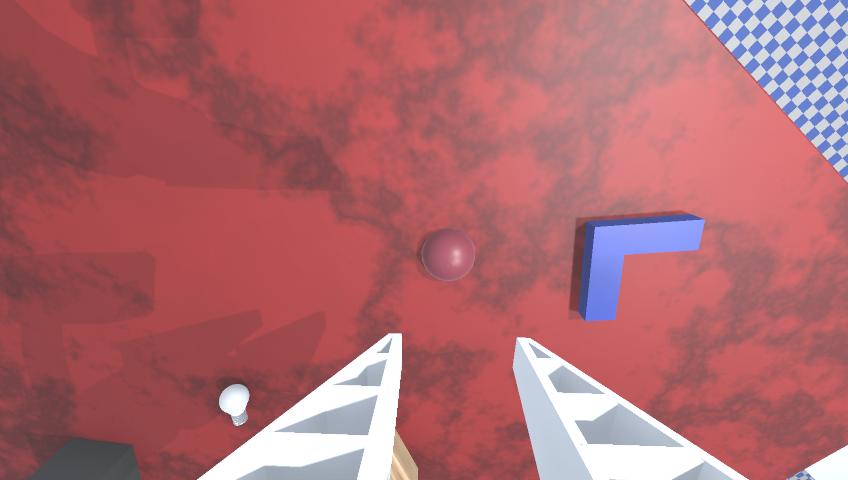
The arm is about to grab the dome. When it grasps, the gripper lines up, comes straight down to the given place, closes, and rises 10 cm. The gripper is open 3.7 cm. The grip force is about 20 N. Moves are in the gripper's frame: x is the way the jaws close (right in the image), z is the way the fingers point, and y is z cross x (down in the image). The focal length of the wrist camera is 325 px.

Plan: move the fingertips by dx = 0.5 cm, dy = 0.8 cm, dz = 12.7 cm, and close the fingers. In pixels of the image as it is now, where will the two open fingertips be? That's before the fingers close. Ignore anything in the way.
(424, 238) and (477, 239)

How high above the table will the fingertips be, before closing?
1.3 cm

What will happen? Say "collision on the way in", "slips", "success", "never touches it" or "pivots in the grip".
slips
